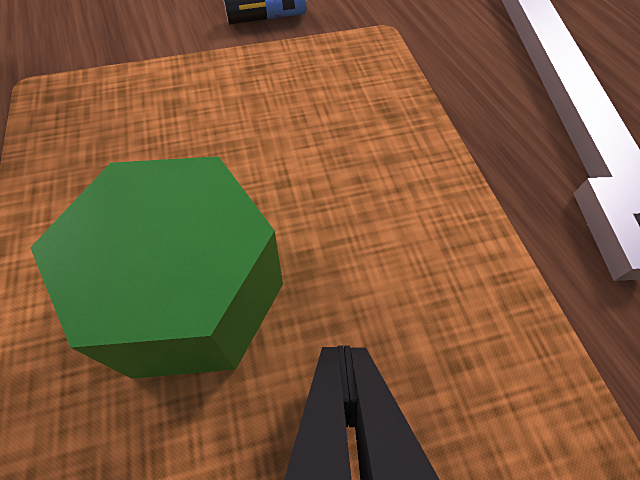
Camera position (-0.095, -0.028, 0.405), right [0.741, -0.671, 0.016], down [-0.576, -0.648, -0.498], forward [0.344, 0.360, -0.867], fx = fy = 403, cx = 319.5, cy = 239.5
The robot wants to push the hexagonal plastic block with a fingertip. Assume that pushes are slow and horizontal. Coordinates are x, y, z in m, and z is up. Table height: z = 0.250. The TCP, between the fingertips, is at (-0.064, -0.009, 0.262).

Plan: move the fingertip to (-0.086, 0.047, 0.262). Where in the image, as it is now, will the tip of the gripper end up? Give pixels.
(201, 284)

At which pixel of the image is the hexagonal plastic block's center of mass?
(174, 268)

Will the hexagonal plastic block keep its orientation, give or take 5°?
Yes.

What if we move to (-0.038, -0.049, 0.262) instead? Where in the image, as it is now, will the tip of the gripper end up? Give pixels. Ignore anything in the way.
(481, 393)

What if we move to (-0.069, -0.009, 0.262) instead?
(333, 366)

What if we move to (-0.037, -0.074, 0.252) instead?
(530, 454)
